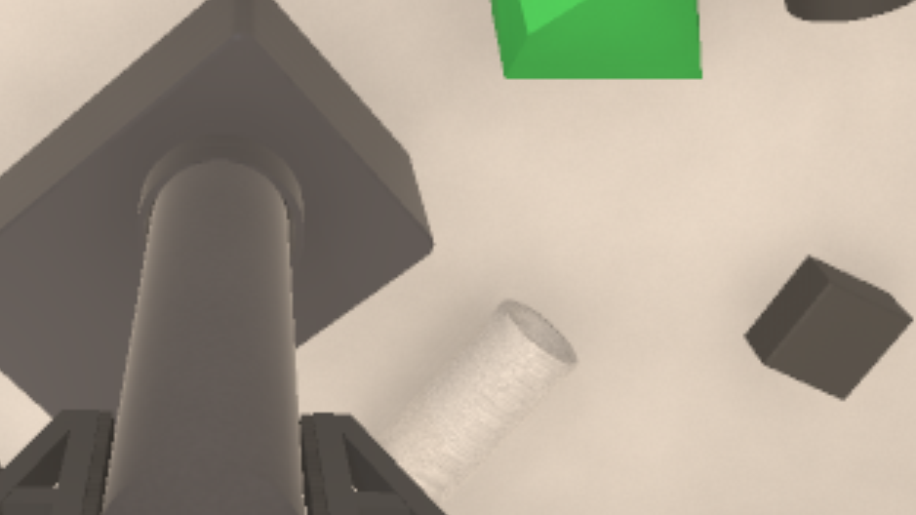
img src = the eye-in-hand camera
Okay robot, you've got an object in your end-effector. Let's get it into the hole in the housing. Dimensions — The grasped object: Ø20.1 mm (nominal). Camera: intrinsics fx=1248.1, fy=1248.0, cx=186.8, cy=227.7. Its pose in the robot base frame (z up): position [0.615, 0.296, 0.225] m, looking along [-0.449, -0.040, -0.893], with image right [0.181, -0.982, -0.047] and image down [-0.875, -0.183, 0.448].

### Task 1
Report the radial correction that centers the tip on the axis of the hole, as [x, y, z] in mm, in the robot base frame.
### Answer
[-9.2, -1.5, 0.0]
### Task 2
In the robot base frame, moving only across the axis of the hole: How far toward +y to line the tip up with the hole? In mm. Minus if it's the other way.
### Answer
-2
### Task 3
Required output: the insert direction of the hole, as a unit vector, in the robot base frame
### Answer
[0.00, 0.00, -1.00]
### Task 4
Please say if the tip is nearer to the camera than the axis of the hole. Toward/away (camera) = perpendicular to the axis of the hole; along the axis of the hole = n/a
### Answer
Yes
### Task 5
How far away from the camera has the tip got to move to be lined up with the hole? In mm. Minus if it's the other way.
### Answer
+9
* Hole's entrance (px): (219, 236)
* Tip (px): (219, 223)
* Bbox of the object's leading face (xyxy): [151, 161, 287, 283]
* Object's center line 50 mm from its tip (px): (208, 419)
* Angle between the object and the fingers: 6°
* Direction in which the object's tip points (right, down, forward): [0.05, -0.44, 0.90]
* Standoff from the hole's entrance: 14 mm
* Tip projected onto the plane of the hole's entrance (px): (221, 183)
